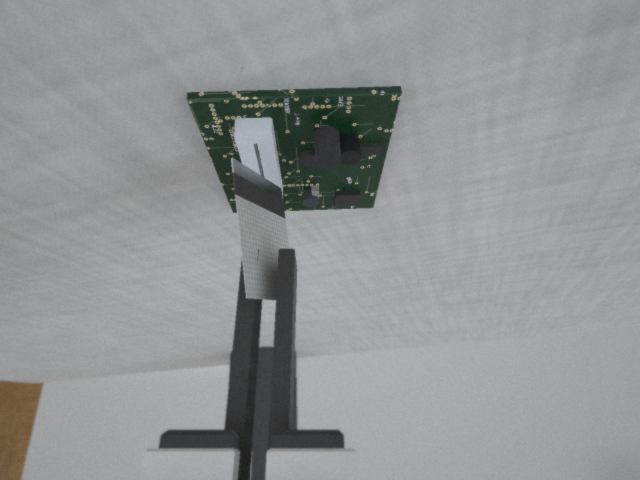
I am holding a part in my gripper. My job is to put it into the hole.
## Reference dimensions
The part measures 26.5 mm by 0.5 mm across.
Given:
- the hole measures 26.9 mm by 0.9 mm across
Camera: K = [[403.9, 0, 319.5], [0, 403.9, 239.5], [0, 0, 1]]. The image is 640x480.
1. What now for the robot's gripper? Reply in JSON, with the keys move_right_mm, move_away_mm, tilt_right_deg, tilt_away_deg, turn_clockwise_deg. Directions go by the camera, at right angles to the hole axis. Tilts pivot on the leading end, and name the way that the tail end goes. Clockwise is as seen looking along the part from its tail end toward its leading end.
{"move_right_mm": 0.9, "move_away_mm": 3.6, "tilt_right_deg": -8, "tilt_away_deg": -9, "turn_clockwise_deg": 23}
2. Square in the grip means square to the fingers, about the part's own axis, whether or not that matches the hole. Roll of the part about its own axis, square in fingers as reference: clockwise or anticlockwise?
Anticlockwise
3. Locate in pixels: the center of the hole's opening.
(261, 173)
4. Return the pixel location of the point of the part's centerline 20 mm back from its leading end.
(267, 243)
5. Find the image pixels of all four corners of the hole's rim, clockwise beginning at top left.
(253, 145), (257, 144), (268, 197), (265, 197)
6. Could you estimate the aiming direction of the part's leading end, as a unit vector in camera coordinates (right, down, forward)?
[-0.15, -0.96, 0.25]
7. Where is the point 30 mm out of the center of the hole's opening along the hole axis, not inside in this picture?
(259, 270)
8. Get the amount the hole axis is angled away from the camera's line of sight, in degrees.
56 degrees
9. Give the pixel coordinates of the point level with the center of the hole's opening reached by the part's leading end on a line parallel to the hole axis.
(258, 166)
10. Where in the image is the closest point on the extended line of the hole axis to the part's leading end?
(261, 182)
